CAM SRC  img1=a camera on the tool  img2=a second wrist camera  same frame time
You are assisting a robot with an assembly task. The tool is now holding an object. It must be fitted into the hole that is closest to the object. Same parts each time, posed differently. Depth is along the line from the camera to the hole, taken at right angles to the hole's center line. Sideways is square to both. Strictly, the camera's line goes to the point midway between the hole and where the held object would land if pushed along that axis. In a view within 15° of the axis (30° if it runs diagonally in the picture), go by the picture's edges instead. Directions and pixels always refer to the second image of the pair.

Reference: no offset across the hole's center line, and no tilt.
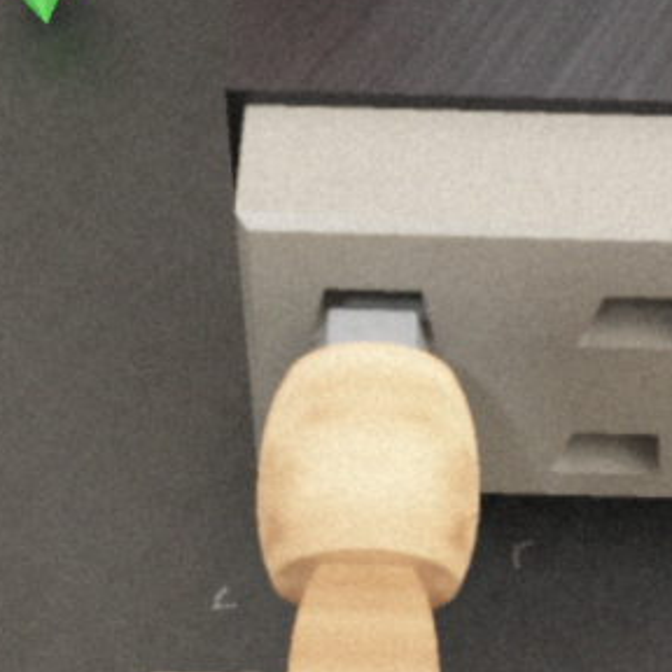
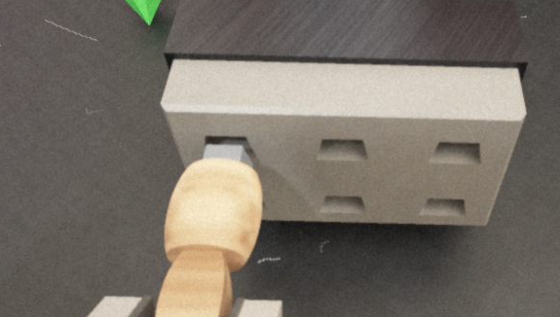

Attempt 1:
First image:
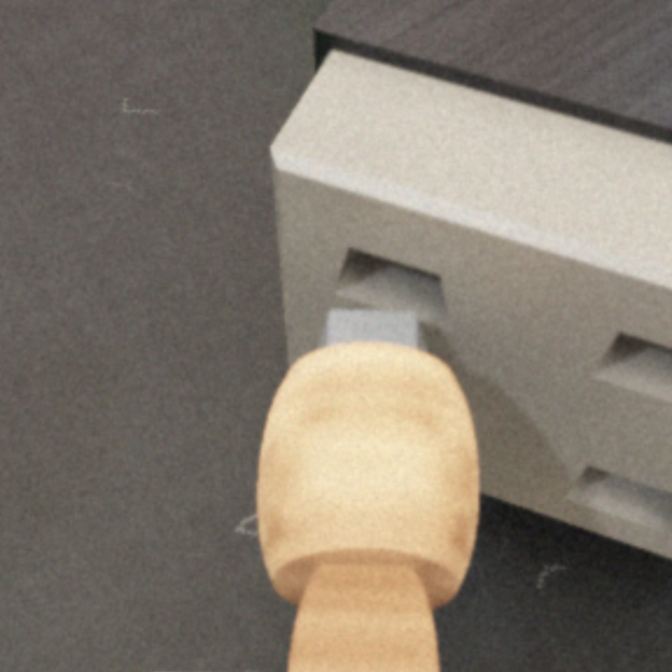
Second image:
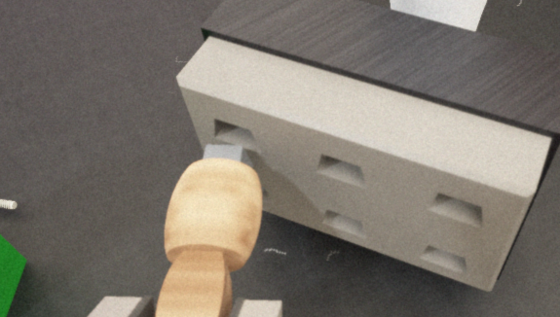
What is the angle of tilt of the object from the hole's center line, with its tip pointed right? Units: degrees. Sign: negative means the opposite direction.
-18

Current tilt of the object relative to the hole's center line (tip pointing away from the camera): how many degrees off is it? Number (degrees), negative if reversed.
13

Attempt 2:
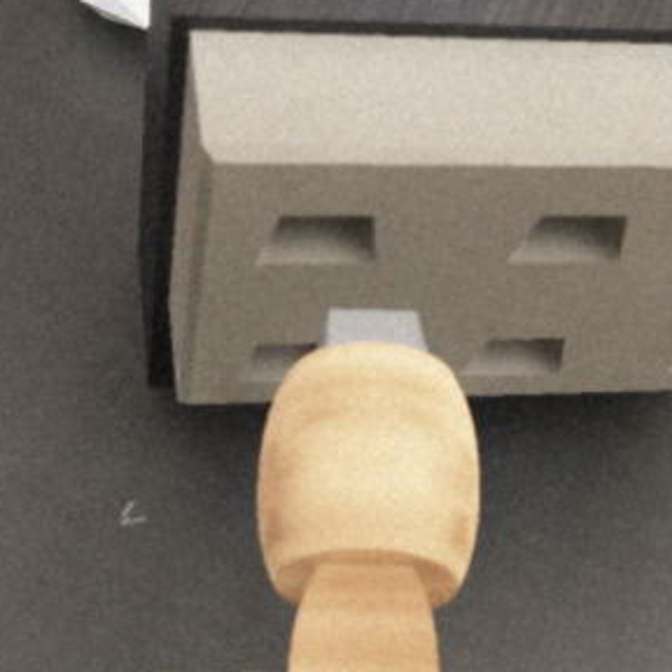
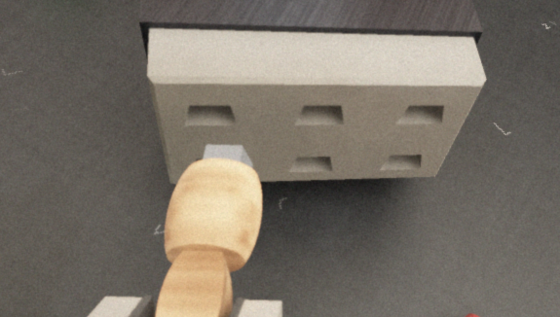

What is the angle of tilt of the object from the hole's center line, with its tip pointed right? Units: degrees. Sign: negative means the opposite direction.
10

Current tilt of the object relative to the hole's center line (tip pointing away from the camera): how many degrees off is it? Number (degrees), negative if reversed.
5
